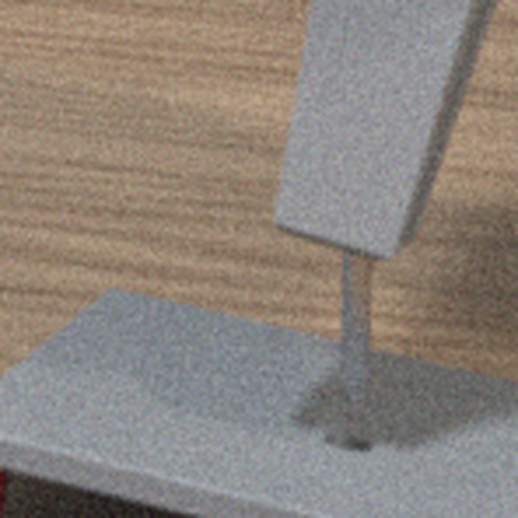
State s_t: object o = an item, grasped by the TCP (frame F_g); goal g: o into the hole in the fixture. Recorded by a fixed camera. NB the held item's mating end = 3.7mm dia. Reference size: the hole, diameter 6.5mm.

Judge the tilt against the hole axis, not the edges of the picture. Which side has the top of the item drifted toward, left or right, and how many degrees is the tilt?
Left, 7.3°

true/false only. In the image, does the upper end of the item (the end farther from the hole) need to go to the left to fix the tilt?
false

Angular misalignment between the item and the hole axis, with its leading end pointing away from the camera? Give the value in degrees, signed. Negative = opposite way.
6.6

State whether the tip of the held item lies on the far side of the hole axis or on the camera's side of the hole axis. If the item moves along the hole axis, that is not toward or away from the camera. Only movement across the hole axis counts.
camera's side

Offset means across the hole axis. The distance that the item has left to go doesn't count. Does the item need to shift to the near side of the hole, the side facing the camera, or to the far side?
far
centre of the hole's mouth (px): (348, 443)
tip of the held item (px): (354, 408)
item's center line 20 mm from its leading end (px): (357, 263)
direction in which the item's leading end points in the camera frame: [0.04, 0.96, 0.27]
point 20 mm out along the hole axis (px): (372, 297)
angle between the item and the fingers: 17.2°
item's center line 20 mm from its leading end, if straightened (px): (378, 260)
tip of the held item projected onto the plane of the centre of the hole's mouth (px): (346, 454)
